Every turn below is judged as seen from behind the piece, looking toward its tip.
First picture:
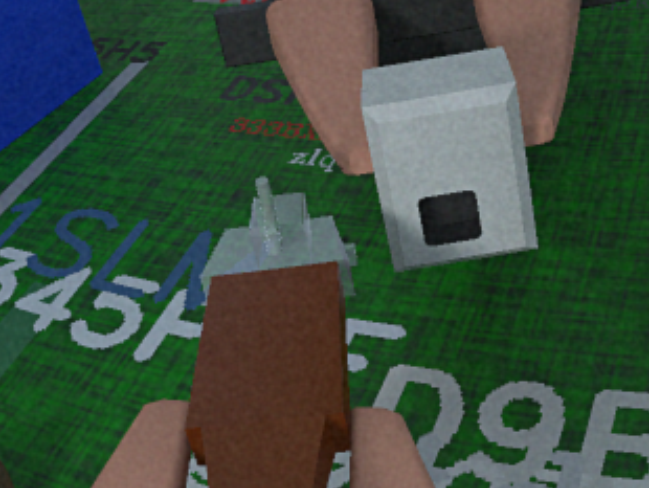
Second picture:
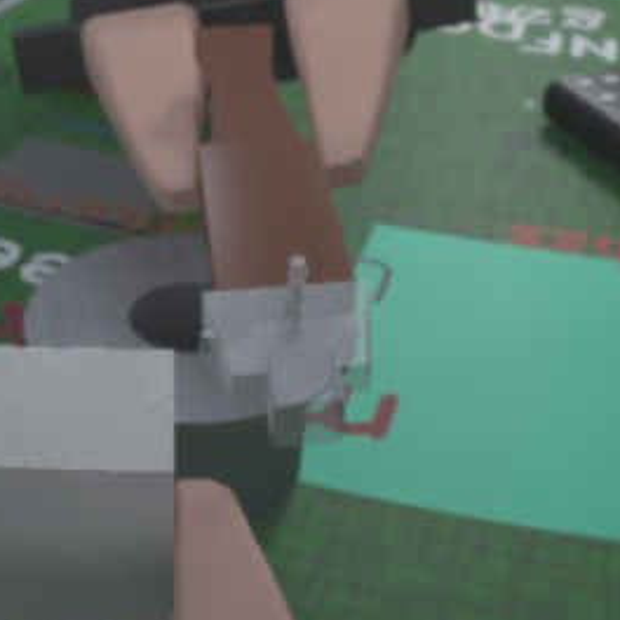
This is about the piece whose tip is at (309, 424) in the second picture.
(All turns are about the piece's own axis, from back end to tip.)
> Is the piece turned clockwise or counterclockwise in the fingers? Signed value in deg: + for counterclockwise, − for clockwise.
9
